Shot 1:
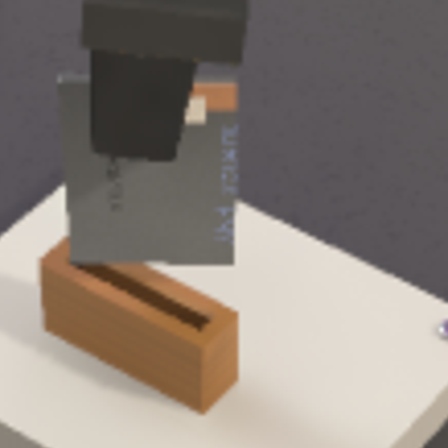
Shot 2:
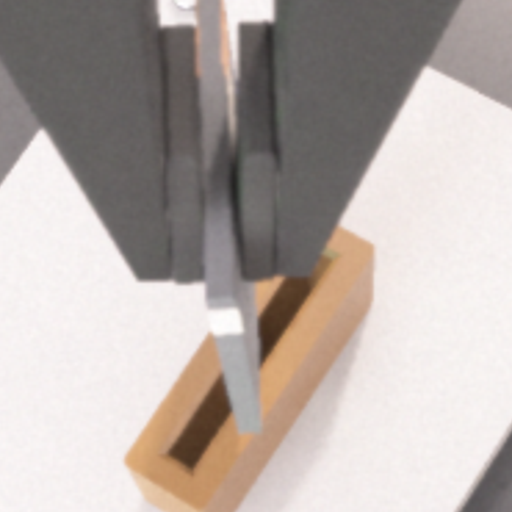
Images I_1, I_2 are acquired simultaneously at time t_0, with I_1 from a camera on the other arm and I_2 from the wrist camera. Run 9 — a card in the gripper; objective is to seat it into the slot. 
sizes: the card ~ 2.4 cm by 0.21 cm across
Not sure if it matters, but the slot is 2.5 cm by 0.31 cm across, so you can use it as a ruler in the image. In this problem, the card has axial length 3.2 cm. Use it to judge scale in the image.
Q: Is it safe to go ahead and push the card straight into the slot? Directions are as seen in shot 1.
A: No. Twist the card 35° clockwise, as seen from its back end. Move the card 2.4 mm left. Then guide it straight in.
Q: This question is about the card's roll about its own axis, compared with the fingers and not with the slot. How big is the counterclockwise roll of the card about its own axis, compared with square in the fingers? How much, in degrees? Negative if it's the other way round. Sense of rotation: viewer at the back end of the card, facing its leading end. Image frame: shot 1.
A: 0
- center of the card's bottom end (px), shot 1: (152, 260)
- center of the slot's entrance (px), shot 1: (137, 287)
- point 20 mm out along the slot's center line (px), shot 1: (133, 180)
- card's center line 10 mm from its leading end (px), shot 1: (151, 207)
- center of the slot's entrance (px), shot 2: (249, 354)
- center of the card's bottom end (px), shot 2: (245, 310)
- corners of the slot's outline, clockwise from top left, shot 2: (306, 242), (333, 257), (192, 468), (165, 452)
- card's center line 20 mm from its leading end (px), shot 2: (228, 216)
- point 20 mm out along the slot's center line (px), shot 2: (233, 271)
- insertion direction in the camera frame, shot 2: [0.13, 0.22, 0.97]
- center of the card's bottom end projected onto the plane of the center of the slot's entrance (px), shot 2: (249, 330)
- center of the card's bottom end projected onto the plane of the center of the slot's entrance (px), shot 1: (153, 287)
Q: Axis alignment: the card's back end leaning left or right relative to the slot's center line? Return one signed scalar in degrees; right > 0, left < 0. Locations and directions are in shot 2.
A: 0
